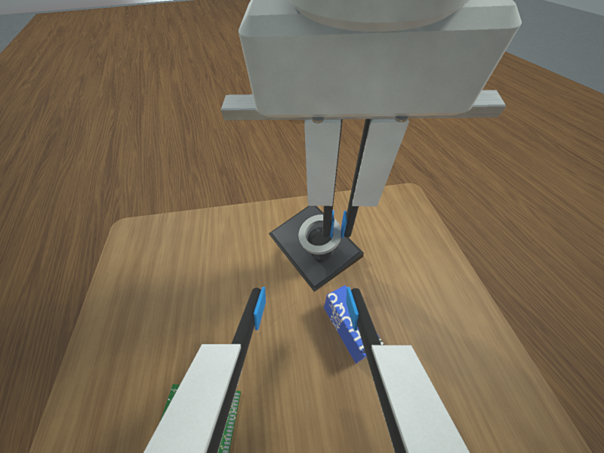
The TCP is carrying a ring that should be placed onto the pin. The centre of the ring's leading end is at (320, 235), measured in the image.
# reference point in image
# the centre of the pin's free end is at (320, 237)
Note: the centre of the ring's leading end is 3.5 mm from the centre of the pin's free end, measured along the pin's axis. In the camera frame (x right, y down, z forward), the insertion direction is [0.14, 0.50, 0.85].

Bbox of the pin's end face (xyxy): [309, 227, 331, 247]
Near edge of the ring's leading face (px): (323, 254)
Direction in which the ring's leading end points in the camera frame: [0.24, 0.49, 0.84]
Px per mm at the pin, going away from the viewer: 1.0
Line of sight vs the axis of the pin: 28 deg
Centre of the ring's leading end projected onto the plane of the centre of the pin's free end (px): (320, 237)
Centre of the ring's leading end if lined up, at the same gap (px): (320, 235)
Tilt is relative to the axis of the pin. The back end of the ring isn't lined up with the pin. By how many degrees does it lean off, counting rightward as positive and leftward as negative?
-6°
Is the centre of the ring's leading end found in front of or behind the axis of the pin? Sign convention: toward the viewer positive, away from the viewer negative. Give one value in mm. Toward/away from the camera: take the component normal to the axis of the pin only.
-0.3
